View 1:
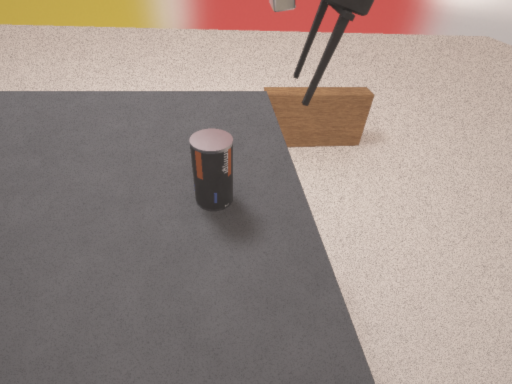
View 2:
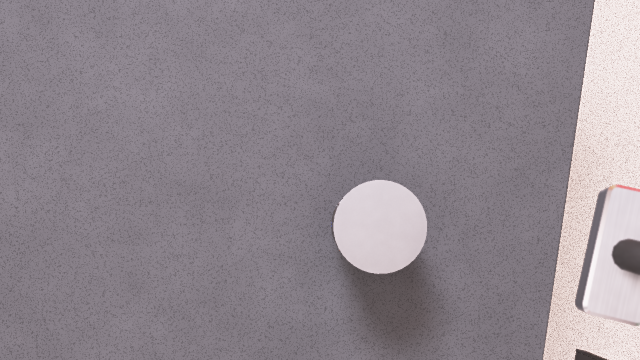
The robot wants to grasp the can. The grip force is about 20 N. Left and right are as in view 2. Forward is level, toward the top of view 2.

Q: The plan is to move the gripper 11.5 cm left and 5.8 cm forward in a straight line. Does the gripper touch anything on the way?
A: No.
